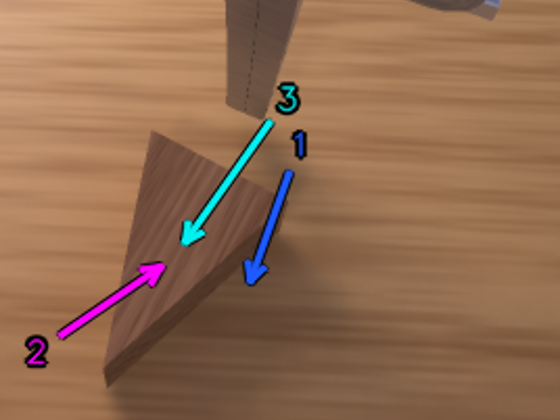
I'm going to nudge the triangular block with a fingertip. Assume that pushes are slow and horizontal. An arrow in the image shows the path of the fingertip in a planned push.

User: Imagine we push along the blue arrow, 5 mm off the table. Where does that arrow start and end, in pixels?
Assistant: From [289, 173] to [250, 281]

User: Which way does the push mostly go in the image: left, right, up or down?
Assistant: down

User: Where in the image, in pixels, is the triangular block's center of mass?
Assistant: [182, 239]

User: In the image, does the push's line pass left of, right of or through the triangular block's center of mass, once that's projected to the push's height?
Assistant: Right of it

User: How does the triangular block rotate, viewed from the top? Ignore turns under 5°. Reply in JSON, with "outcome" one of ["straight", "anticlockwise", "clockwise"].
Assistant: {"outcome": "clockwise"}
